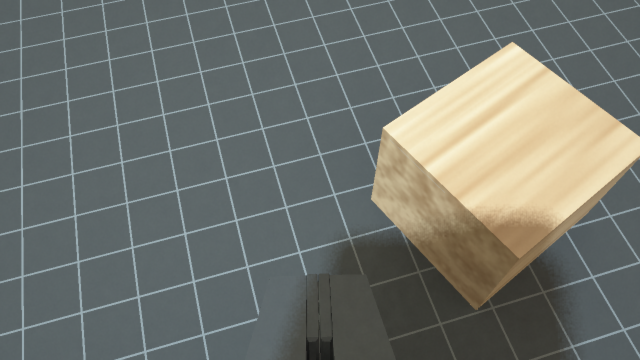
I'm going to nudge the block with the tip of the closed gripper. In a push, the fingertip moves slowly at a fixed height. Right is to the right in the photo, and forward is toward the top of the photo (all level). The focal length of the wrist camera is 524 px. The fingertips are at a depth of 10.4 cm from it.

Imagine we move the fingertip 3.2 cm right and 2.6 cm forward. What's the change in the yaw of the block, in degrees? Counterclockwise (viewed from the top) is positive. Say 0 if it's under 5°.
0

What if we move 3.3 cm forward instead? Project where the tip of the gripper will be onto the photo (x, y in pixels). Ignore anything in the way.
(318, 166)

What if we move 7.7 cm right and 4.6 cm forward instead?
(638, 120)

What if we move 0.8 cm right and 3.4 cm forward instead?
(354, 165)
